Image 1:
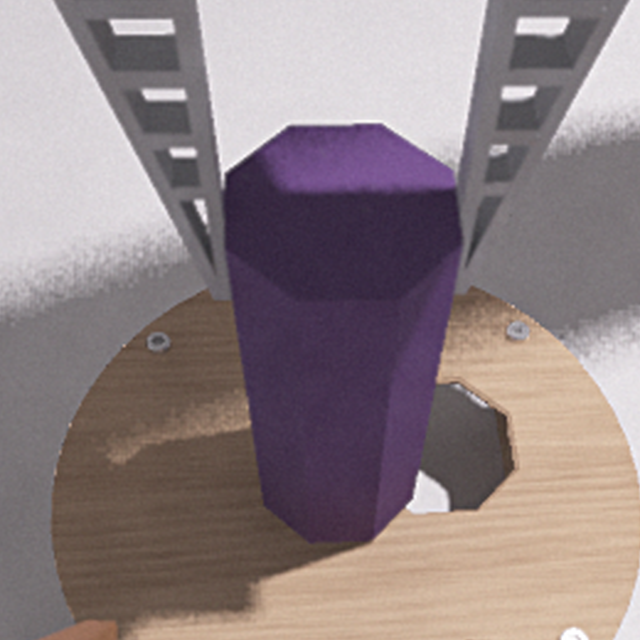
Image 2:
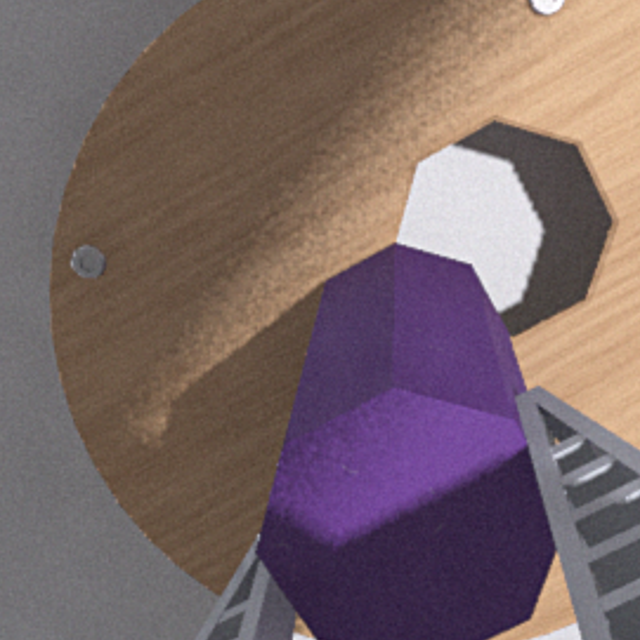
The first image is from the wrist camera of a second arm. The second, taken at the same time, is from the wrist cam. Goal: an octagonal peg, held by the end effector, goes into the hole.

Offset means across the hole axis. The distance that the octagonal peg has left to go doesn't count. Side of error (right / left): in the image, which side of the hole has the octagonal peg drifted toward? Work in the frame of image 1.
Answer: Left

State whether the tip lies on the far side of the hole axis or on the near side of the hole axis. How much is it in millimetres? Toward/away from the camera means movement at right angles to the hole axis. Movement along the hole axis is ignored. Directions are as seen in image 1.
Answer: near side, 15 mm

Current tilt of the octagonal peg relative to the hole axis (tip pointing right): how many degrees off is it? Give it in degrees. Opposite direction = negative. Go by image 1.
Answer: 0
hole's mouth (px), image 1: (437, 443)
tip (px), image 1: (337, 475)
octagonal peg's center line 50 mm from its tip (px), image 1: (339, 353)
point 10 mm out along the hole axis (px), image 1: (442, 422)
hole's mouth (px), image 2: (504, 234)
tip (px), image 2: (407, 342)
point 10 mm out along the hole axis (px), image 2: (509, 244)
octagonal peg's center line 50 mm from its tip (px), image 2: (409, 431)
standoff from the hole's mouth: 2 mm
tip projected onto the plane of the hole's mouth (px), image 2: (407, 339)
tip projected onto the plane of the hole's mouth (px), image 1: (337, 478)

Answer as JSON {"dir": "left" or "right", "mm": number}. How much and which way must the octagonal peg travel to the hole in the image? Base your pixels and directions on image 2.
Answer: {"dir": "right", "mm": 19}

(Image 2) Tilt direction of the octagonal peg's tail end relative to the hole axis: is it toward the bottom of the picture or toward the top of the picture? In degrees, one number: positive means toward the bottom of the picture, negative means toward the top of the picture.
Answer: 0

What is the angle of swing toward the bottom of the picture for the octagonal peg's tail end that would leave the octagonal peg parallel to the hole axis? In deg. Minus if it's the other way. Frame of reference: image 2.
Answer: 0
